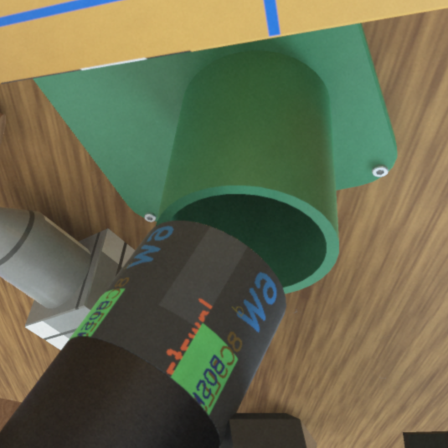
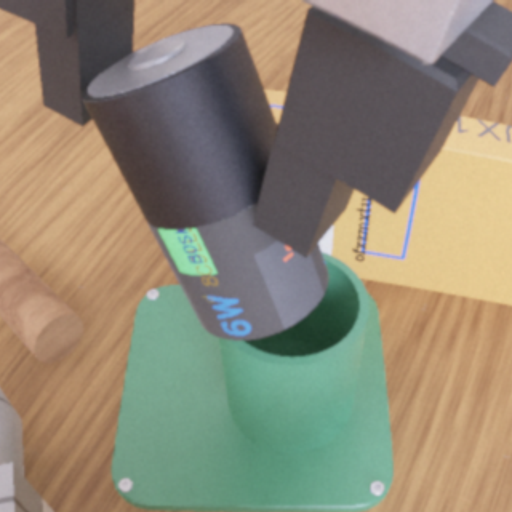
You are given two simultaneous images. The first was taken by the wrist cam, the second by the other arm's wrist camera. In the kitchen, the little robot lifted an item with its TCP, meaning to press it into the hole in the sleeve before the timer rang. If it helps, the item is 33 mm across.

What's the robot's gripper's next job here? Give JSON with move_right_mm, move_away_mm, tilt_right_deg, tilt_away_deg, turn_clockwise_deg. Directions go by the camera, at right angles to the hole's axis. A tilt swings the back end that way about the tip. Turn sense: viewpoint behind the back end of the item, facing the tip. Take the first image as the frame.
{"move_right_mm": 5.8, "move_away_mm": -4.5, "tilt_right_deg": 20, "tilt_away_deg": 2, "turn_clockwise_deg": 0}
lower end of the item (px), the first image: (211, 276)
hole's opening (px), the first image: (242, 246)
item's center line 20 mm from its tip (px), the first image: (166, 349)
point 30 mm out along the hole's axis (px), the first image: (231, 379)
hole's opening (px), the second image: (292, 301)
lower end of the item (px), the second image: (262, 291)
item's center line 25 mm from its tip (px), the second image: (225, 206)
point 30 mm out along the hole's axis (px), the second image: (293, 211)
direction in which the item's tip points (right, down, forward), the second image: [0.33, 0.65, 0.69]
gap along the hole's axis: 5.5 mm
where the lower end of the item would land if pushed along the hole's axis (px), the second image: (262, 306)
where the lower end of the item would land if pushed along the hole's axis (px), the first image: (214, 256)
